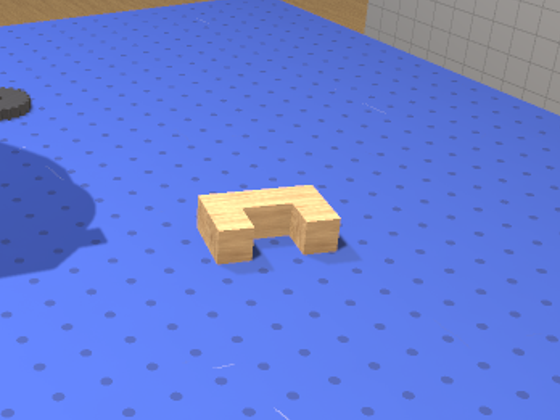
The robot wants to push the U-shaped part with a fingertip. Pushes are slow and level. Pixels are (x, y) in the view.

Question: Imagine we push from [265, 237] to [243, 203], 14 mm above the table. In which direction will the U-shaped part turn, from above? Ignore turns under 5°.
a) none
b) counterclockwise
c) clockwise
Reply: c
